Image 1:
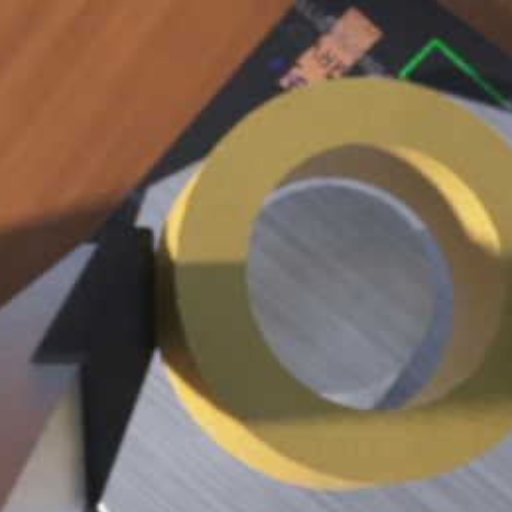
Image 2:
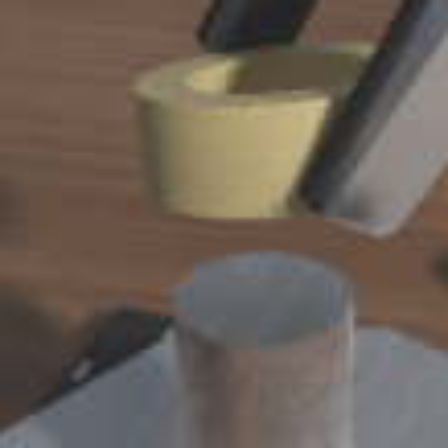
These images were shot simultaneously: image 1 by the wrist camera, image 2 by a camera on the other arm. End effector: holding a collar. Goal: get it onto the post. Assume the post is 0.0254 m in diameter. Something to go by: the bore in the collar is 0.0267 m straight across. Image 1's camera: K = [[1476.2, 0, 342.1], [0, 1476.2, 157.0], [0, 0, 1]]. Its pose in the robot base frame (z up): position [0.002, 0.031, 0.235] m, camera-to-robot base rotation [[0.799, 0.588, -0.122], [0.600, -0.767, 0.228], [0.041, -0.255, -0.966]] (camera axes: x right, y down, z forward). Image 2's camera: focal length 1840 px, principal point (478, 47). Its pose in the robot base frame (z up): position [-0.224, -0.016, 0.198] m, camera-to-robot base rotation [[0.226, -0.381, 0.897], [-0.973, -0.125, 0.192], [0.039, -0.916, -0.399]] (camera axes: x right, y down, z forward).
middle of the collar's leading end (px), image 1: (336, 298)
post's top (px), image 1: (329, 288)
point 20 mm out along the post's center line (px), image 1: (335, 256)
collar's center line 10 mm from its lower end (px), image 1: (363, 282)
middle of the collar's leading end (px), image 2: (291, 178)
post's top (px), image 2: (263, 297)
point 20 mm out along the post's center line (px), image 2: (262, 171)
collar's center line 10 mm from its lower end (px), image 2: (285, 107)
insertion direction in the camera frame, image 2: [-0.04, 0.92, 0.40]
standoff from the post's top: 18.1 mm
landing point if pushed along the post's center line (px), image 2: (291, 291)
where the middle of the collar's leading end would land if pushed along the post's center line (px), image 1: (331, 323)

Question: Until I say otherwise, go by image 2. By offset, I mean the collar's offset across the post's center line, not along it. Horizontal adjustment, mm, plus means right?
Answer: -4.0 mm

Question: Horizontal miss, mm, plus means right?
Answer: 4.0 mm

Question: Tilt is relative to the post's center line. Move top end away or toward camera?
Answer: toward

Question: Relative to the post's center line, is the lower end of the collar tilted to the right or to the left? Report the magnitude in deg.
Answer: right, 4.5 deg

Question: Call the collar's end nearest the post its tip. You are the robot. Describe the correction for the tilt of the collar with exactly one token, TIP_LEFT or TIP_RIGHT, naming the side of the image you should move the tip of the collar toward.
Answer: TIP_LEFT

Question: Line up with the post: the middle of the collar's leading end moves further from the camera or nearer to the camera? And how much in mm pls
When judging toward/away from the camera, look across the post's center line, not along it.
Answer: nearer, 1.5 mm

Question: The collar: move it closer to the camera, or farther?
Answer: Closer
